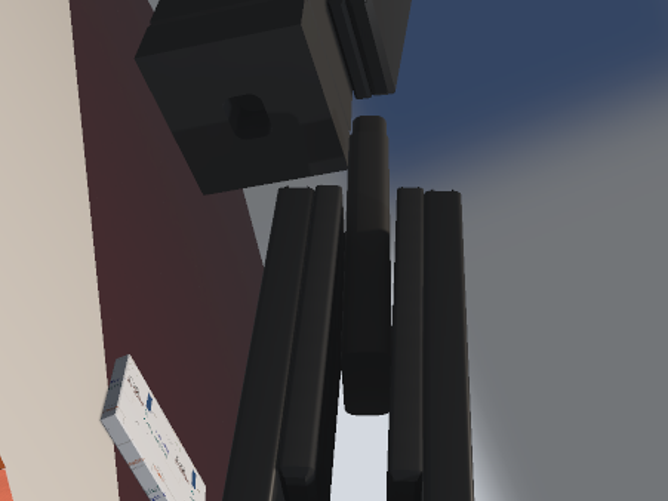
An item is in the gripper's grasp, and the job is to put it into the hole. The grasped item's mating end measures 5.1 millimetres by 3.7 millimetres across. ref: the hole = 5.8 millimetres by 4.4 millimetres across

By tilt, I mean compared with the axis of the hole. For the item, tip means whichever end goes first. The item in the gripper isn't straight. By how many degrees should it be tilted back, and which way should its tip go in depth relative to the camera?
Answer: 4°, tip away from the camera
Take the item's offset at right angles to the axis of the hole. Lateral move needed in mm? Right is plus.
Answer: -13 mm
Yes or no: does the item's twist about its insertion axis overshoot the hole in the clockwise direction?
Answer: Yes
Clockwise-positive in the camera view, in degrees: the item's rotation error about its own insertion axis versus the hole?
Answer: 13°
